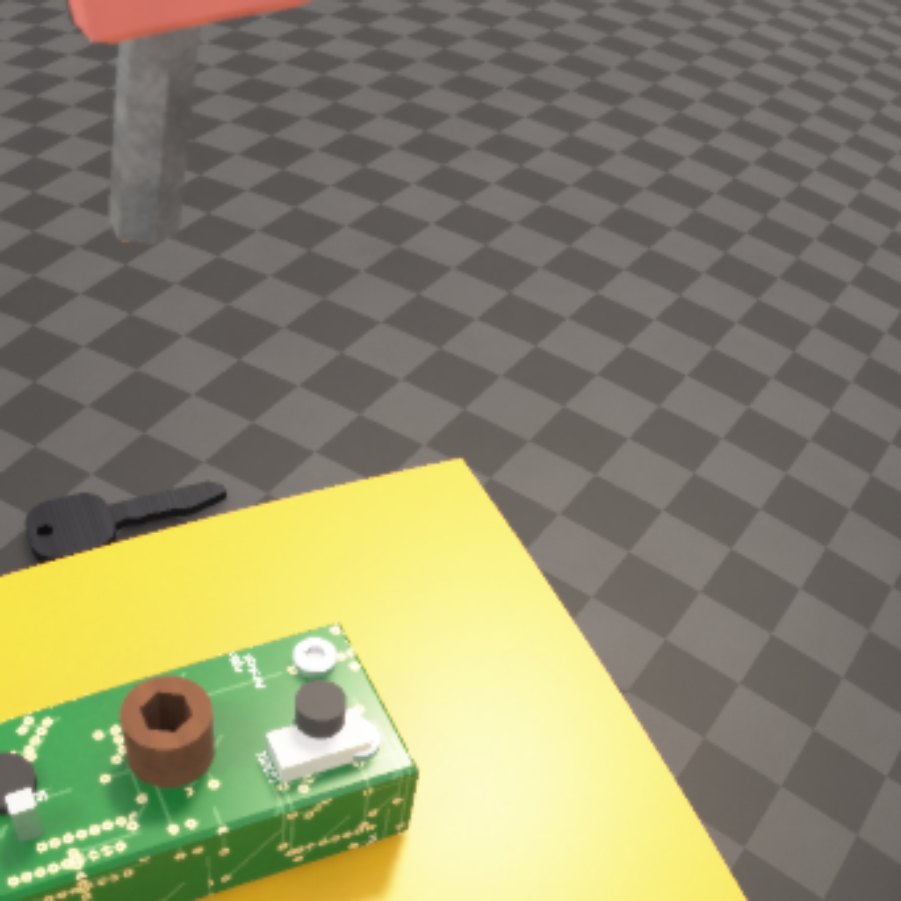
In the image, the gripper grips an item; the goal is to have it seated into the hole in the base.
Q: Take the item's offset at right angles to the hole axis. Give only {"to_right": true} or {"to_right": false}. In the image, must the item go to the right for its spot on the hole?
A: {"to_right": false}
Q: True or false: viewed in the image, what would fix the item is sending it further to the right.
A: False
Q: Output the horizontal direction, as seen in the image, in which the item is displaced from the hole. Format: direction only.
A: right
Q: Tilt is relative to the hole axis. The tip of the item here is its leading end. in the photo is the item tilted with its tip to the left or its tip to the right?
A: left
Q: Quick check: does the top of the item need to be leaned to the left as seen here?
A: Yes.
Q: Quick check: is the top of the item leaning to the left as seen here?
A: No.
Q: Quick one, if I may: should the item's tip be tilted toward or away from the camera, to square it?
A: Toward
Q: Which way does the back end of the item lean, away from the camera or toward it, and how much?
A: Toward the camera, 3 degrees.
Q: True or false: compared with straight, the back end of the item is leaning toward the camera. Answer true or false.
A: true
